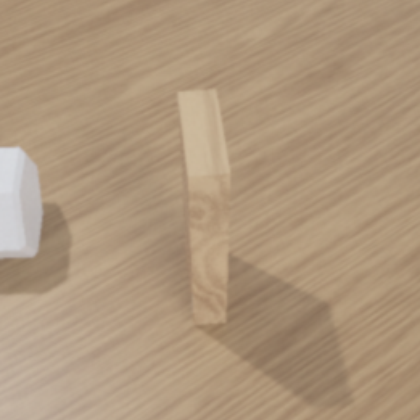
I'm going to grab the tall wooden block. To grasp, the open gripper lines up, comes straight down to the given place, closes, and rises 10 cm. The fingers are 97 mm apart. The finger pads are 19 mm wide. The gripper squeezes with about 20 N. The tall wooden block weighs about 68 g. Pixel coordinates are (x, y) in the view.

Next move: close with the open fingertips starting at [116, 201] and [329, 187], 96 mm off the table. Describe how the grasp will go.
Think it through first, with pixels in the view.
Way in: clear.
The fingers overlap it by 23 mm from their tips.
Width at the pads: 19 mm
Once gripped, the pads press on it head-on.
Weight: about 68 g
Center of mass: [204, 217], 20 mm horizontally from the middle of where it's gripped
The pads can hold that.
Answer: It's held firmly, and lifts cleanly.
